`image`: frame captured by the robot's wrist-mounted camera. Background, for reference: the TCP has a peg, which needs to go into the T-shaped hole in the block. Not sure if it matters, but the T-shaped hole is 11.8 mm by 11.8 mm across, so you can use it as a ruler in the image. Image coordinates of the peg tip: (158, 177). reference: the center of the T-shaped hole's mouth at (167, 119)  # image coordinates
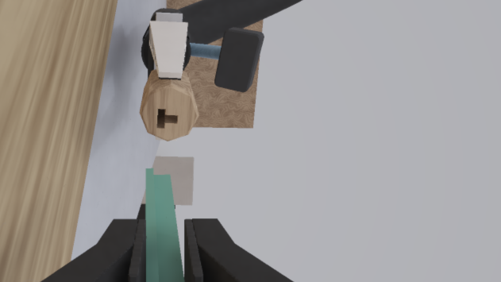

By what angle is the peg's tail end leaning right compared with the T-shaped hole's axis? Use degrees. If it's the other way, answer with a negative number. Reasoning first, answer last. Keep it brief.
Tip at (158, 177)
50 mm back along its center line: (163, 259)
If it were straight, that would be at (155, 258)
The difference has a component of 7.9 px right
At about 3.2 px/mm, that's 7.9 / 3.2 = 2.5 mm
Its tail end leans asin(2.5 / 50) = 3° that way, so its tip points left
Final answer: +3
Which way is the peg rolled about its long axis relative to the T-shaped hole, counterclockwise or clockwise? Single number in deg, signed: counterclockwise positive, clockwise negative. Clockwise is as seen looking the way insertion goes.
+4
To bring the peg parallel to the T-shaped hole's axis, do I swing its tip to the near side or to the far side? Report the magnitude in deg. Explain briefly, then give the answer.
Tip at (158, 177)
50 mm back along its center line: (163, 259)
If it were straight, that would be at (155, 258)
The difference has a component of 0.8 px to the far side
At about 2.38 px/mm, that's 0.8 / 2.38 = 0.3 mm
Its tail end leans asin(0.3 / 50) = 0° that way
Final answer: 0°
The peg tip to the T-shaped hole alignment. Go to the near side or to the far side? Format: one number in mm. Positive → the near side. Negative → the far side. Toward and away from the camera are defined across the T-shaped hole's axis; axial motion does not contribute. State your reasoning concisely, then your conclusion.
Tip at (158, 177), T-shaped hole at (167, 119)
Gap along the axis ≈ 57.1 mm
Pushed straight in, it lands at (159, 128)
Its miss has a component of 9.6 px to the far side
Scale that way ≈ 1.6 px/mm
Offset = 9.6 / 1.6 = 6.0 mm
Final answer: +6.0
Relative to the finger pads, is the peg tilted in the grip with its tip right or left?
left
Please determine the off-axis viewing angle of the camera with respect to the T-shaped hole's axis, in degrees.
21
